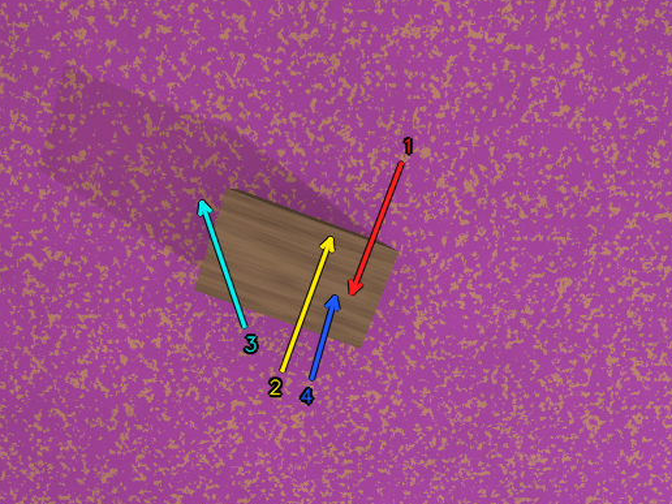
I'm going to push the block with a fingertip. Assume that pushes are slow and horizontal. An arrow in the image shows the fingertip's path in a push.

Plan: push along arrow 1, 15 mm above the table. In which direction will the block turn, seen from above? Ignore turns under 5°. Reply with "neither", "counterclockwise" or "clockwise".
clockwise

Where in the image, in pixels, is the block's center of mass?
(296, 264)

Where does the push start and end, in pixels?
From (401, 163) to (352, 292)
